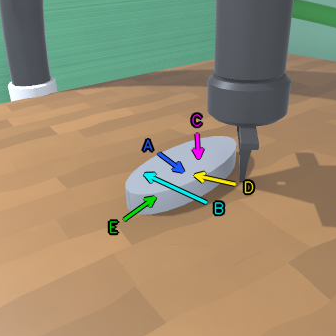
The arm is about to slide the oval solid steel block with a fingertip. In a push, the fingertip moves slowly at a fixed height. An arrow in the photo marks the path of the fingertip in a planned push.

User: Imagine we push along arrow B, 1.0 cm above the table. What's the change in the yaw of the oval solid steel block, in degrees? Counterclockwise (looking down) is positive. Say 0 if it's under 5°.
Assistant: -43

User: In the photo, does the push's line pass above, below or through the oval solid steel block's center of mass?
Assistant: Below it

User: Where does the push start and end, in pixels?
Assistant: From (205, 202) to (145, 174)
